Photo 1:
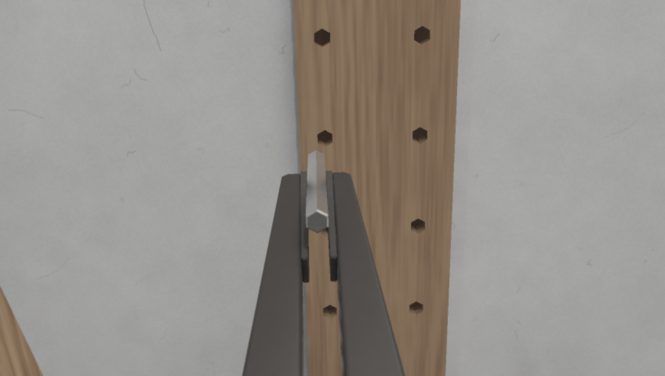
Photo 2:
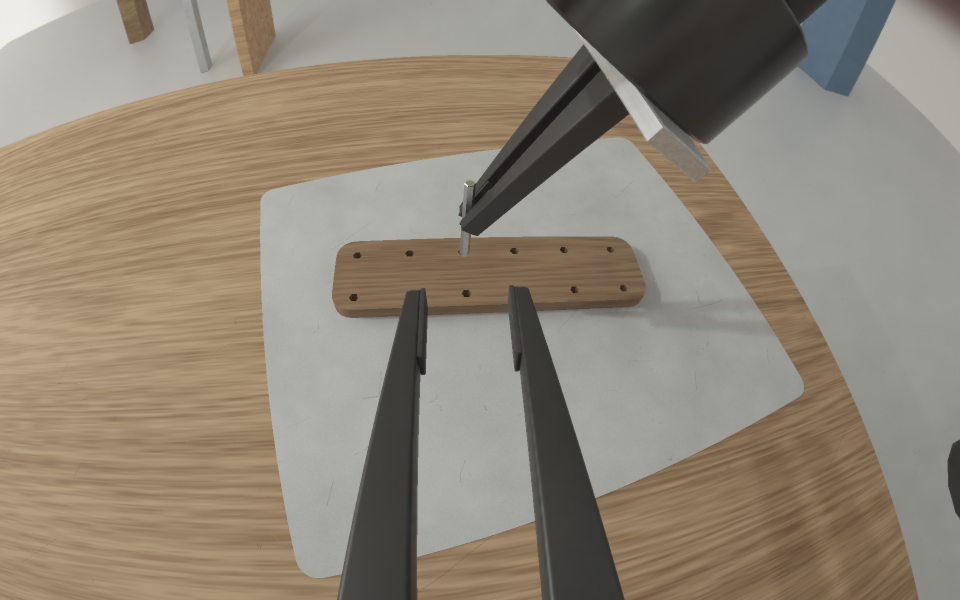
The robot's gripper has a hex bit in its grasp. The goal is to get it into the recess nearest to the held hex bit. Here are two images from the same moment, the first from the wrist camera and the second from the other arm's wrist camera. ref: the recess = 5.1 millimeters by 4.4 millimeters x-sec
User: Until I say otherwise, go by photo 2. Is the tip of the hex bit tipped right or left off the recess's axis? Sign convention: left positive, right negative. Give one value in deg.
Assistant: 0
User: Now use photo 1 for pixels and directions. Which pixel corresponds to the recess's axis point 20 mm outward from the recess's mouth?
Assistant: (326,155)
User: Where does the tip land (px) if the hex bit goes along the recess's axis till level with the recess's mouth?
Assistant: (315,129)
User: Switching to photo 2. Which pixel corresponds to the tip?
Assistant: (464,253)
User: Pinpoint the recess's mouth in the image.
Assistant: (466,293)
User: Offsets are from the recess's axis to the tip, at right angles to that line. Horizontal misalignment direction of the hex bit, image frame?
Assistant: left
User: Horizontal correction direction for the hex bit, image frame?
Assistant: right
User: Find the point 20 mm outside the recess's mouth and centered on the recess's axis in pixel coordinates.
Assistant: (468,267)
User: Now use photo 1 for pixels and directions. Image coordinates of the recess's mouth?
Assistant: (325,138)
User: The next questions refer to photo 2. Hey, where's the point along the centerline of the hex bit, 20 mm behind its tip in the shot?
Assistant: (466,221)
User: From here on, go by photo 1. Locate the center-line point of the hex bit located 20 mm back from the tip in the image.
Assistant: (316,184)
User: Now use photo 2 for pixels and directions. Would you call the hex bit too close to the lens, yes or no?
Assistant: Yes
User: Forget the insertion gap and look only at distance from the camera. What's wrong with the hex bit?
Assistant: Too close to the camera.
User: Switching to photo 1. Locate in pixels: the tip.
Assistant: (316,158)
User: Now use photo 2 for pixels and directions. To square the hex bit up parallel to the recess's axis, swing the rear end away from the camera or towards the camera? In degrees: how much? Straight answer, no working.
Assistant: 0°
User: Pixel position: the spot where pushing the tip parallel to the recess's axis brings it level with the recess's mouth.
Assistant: (461,298)
